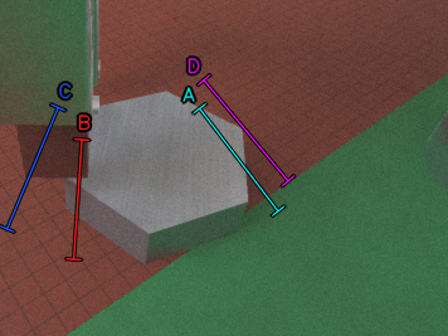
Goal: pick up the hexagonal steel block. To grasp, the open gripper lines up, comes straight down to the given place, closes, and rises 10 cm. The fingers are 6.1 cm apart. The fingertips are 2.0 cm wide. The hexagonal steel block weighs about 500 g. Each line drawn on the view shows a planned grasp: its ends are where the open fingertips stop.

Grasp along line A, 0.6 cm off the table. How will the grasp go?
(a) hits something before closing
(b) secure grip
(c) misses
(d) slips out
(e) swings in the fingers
d
